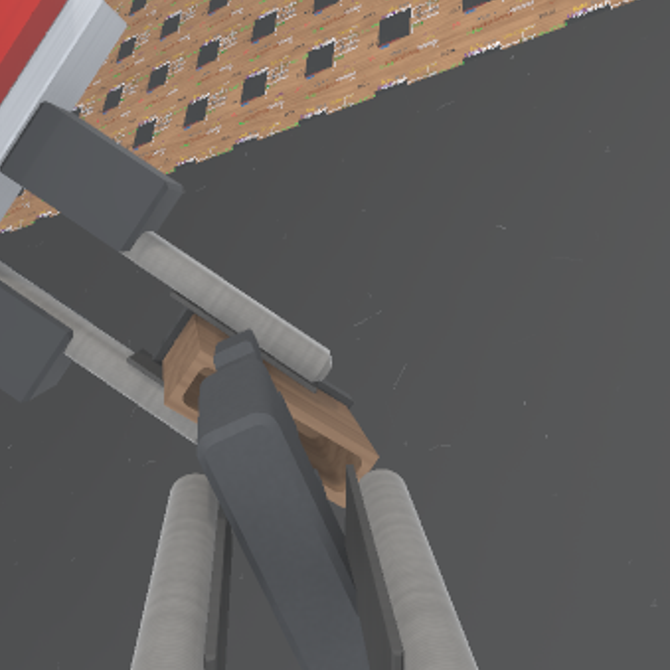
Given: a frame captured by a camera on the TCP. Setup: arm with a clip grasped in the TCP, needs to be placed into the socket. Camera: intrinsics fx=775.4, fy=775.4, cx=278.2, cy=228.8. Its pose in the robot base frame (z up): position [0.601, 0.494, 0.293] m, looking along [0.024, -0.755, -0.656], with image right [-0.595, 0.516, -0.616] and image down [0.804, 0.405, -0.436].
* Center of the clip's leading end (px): (270, 415)
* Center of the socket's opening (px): (274, 431)
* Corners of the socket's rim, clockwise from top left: (203, 364), (365, 460), (341, 495), (179, 401)
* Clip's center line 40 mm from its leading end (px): (295, 549)
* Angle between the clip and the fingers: 3°
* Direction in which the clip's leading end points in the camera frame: [-0.08, -0.16, 0.98]
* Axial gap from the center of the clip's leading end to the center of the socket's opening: 7.3 mm
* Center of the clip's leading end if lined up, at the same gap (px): (281, 448)
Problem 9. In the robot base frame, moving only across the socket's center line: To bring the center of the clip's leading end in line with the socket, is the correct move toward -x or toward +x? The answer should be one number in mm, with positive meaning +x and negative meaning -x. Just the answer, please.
3.7
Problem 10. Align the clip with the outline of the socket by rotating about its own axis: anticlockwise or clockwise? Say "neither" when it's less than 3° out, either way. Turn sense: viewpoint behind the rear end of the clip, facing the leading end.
Anticlockwise
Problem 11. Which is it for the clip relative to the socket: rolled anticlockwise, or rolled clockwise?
Clockwise
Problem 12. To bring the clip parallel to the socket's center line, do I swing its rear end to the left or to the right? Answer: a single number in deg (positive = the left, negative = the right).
-4
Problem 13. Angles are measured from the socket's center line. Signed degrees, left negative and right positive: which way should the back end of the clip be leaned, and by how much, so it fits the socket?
+4°
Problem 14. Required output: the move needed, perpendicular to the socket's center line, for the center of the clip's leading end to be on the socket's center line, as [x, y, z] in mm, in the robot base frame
[3.7, 2.5, -4.5]
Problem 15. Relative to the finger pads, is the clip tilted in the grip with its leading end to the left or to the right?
Left
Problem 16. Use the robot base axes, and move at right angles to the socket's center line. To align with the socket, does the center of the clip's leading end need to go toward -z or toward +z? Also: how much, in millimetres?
-z, 4.5 mm
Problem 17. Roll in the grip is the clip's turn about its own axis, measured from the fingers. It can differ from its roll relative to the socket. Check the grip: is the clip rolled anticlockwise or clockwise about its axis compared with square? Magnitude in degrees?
Anticlockwise, 23°
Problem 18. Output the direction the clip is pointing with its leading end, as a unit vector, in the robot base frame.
[-0.05, -0.85, -0.52]
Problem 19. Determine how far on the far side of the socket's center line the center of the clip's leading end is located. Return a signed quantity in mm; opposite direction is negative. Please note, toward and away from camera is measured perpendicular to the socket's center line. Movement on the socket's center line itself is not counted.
-6.3
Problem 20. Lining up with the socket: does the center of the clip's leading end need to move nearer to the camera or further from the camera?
Further
